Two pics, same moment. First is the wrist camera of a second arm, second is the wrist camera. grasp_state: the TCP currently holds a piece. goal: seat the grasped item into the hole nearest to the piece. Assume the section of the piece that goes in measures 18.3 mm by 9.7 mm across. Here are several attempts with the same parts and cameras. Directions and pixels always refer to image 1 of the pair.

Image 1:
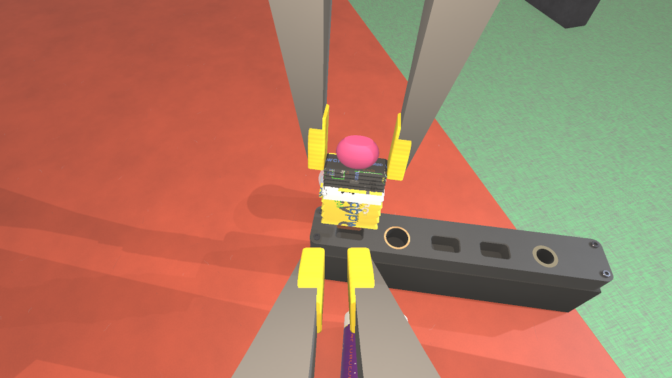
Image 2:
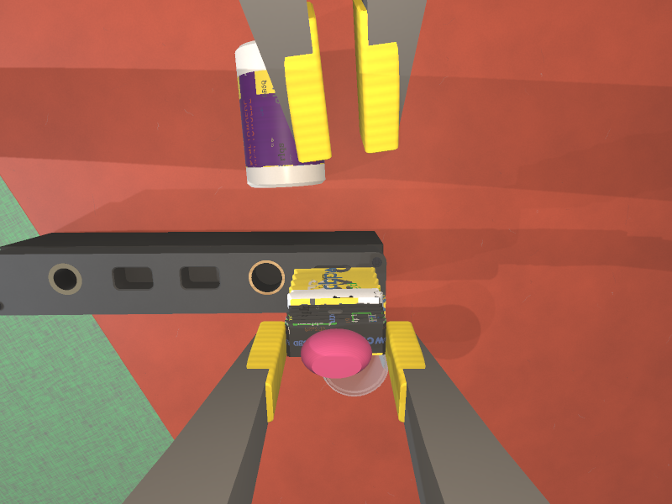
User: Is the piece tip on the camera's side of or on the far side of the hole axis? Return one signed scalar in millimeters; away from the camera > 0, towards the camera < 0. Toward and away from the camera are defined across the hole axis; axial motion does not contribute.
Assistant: -3

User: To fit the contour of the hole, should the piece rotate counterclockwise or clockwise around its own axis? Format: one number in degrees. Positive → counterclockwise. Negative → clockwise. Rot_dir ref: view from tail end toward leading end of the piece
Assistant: -1

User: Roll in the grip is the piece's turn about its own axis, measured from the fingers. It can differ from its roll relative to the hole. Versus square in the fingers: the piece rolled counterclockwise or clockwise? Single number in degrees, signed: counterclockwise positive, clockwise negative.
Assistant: 1
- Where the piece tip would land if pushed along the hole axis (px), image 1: (348, 234)

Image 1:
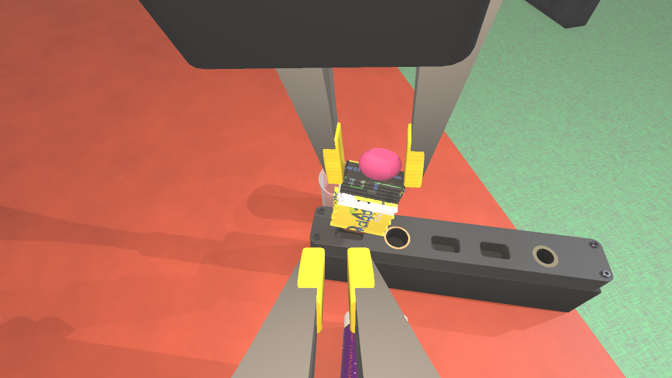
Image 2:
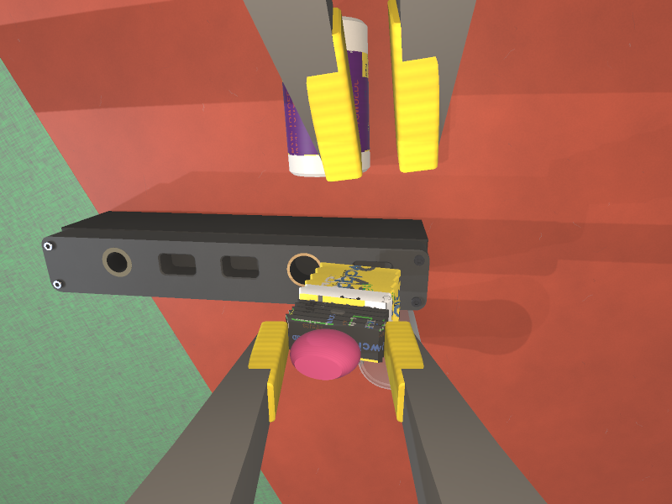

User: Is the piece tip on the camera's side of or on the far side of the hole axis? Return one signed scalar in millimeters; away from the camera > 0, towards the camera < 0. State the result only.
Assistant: -2

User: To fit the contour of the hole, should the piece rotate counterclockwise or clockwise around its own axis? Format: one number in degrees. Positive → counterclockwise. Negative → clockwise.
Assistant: 0

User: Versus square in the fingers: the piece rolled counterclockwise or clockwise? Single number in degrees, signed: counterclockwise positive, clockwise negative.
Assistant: 0
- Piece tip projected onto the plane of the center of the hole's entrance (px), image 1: (354, 234)

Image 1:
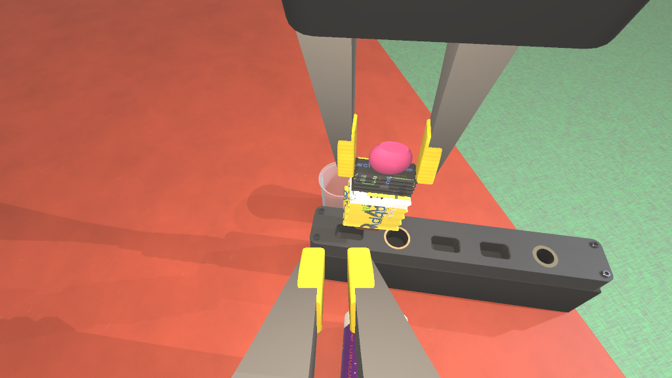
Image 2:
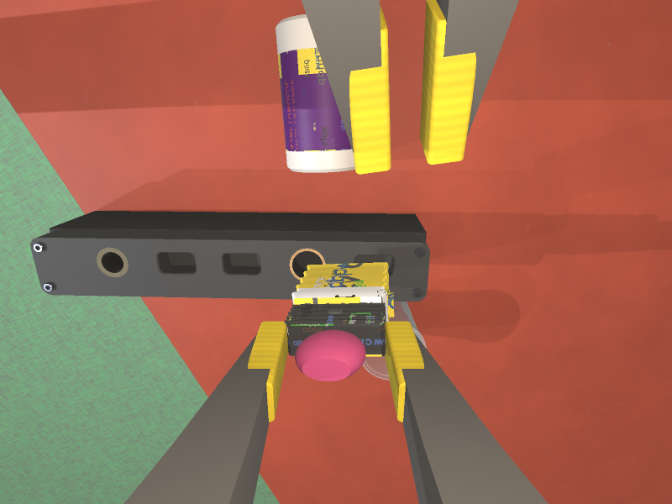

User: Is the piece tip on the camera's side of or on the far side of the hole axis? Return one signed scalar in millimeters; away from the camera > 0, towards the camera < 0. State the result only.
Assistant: -1

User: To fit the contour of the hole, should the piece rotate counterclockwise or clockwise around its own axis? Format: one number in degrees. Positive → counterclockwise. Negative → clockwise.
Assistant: -5

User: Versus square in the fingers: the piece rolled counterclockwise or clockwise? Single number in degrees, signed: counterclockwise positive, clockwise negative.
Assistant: 5
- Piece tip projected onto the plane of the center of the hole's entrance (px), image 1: (365, 234)
